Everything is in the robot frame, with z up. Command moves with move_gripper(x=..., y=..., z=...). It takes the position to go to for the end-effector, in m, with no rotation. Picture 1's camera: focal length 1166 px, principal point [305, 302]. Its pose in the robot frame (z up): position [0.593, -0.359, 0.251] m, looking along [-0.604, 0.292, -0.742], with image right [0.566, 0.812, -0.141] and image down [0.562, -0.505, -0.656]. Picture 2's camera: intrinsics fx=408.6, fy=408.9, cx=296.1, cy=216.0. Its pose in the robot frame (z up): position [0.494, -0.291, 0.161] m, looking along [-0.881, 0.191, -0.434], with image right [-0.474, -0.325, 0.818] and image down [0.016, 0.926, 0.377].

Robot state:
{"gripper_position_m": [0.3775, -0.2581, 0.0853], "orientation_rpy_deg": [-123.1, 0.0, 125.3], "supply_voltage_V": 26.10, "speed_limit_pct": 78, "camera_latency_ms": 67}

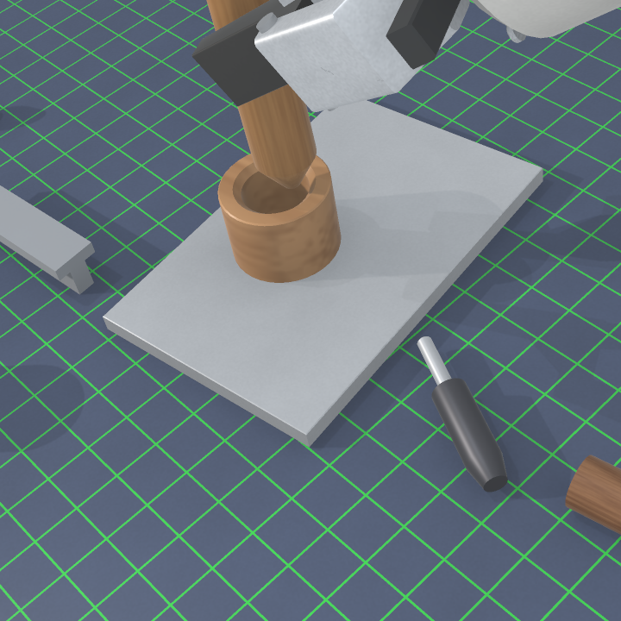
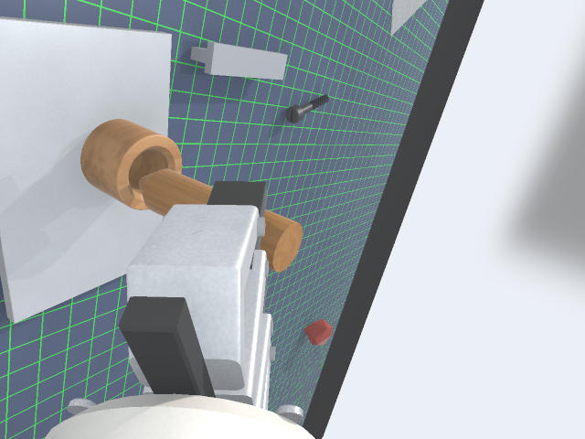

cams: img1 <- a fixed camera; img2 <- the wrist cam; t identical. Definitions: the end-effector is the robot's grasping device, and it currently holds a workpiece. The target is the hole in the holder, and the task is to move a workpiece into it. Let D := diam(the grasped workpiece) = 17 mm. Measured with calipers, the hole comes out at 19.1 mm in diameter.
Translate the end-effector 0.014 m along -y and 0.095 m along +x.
move_gripper(x=0.4725, y=-0.2721, z=0.0853)
